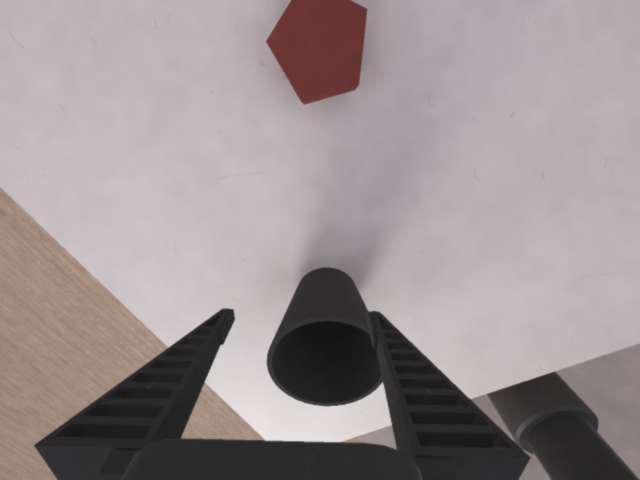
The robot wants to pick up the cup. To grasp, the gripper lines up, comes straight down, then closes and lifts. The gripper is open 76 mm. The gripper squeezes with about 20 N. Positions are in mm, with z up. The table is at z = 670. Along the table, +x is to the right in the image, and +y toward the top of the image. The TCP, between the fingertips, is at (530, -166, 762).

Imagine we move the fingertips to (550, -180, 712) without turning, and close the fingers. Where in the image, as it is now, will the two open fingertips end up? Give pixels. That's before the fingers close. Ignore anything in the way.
(283, 286) and (382, 288)

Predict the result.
It slips out of the fingers as they lift.
